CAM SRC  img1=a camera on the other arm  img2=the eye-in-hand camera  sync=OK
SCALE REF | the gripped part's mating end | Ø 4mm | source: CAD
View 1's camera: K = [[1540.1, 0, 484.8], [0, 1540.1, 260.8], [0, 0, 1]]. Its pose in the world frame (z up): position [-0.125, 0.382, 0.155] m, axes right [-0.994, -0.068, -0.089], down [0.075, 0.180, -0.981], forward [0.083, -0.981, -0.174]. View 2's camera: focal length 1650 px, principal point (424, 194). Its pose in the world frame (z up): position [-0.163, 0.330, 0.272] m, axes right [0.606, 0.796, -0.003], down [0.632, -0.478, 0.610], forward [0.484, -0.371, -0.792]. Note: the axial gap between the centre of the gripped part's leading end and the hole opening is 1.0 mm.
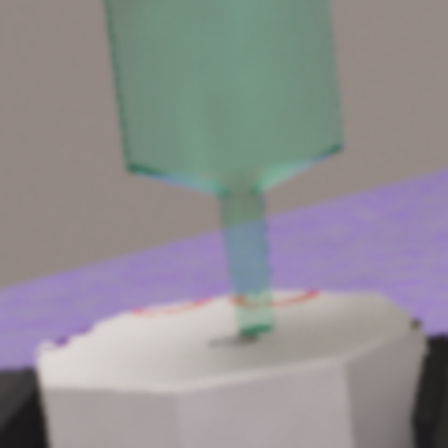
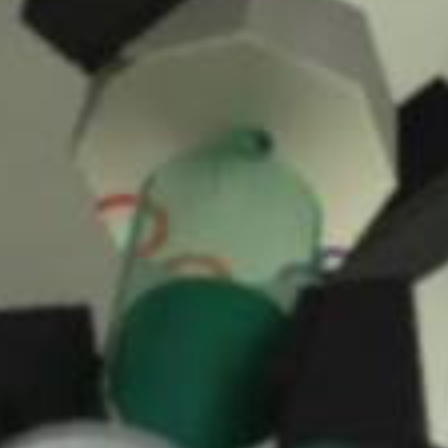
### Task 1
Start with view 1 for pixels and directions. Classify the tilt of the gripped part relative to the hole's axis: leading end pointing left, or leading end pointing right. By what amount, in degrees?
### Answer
0 deg

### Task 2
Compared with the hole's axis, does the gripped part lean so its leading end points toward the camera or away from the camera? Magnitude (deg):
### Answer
0 deg

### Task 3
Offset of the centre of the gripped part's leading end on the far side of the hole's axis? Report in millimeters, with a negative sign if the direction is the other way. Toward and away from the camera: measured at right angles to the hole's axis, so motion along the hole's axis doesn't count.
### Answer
-1.3

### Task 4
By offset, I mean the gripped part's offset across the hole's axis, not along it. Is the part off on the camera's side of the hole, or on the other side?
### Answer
the camera's side
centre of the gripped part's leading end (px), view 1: (256, 329)
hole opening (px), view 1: (233, 340)
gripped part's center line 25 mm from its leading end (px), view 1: (222, 43)
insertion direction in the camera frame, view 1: [0.09, 0.98, 0.19]
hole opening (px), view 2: (251, 145)
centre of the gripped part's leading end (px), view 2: (241, 133)
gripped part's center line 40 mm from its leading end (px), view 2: (203, 390)
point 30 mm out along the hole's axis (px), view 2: (227, 327)
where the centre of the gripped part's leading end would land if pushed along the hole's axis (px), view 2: (242, 128)
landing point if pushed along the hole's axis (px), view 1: (257, 341)
